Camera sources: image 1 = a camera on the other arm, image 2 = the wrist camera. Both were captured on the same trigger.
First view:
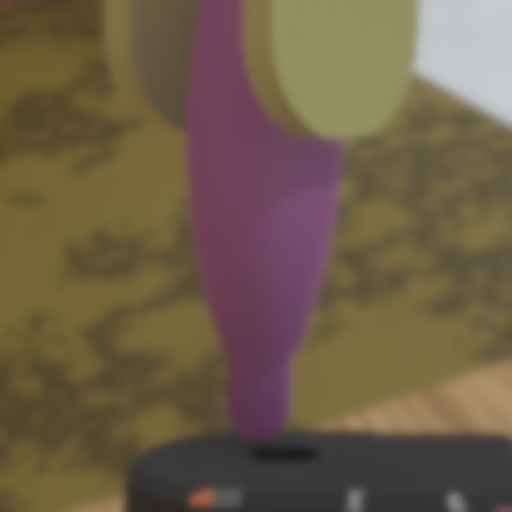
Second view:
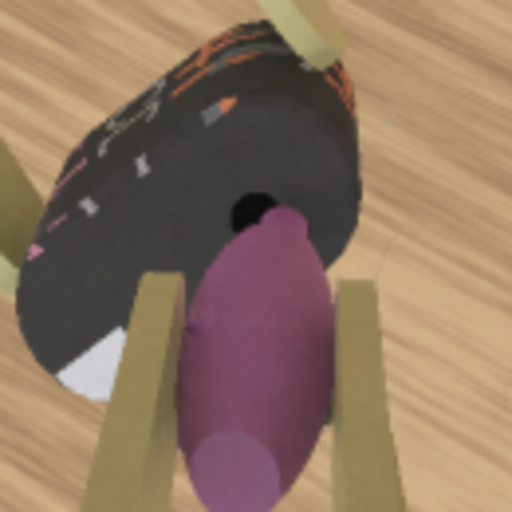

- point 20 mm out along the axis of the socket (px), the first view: (289, 77)
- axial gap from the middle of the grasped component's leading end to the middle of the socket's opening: 0.8 mm
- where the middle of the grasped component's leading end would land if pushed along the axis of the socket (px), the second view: (284, 219)
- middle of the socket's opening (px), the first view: (283, 453)
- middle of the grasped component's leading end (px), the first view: (258, 433)

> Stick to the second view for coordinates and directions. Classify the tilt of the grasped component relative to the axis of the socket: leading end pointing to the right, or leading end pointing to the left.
right
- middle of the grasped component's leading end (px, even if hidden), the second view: (284, 225)
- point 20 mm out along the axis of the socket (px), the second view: (241, 389)
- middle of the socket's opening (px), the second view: (257, 218)

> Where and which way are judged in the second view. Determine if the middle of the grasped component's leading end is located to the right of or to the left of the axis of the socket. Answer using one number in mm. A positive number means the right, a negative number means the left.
2.0

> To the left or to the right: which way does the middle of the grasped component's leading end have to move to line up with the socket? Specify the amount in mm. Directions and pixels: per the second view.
2.0 mm left
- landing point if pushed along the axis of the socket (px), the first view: (257, 447)
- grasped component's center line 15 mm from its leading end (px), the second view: (263, 333)
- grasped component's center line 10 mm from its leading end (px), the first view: (262, 247)

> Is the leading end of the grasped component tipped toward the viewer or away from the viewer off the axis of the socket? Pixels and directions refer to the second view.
away

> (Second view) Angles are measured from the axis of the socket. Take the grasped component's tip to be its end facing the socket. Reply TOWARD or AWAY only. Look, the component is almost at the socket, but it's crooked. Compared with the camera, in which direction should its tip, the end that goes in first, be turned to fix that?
TOWARD

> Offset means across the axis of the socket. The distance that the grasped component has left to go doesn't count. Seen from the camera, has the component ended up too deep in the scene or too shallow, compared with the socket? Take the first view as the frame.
Too deep
